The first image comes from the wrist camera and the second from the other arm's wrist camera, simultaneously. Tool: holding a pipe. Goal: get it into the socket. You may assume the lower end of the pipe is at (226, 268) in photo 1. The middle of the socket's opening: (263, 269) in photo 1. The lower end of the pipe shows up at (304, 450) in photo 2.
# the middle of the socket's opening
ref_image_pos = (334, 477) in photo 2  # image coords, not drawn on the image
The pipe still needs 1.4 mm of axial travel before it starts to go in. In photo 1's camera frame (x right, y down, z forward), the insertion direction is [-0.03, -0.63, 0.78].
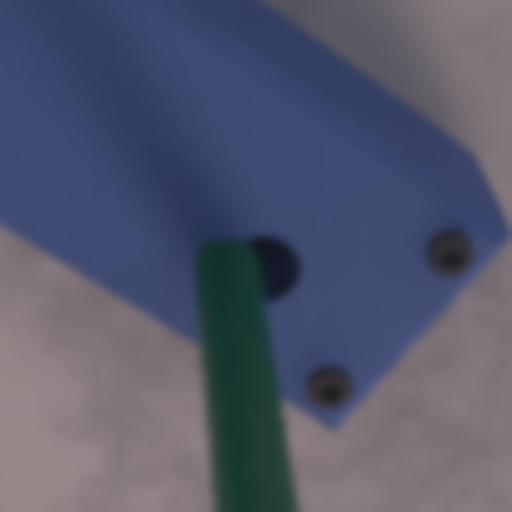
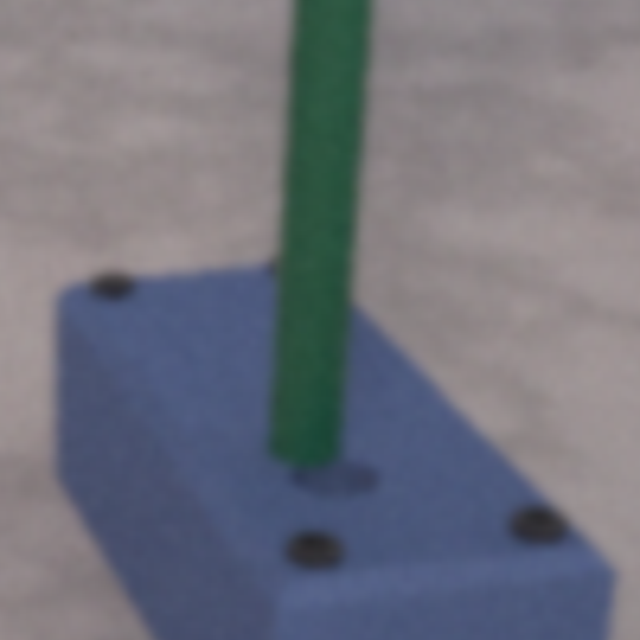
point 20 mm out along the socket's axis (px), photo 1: (276, 358)
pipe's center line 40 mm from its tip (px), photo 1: (251, 470)
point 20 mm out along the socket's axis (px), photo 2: (346, 289)
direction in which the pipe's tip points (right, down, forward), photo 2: [0.06, 0.89, 0.46]
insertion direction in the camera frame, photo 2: [0.06, 0.89, 0.45]
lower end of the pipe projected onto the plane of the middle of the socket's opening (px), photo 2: (303, 462)
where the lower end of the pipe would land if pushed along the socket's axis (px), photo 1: (225, 262)
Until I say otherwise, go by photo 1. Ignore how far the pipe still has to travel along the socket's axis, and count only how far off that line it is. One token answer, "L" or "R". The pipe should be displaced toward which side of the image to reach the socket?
R
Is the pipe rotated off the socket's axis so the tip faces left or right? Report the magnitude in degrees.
0°
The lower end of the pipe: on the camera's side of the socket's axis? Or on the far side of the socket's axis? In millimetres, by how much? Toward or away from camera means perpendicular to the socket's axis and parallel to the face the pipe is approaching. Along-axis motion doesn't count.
camera's side, 1 mm
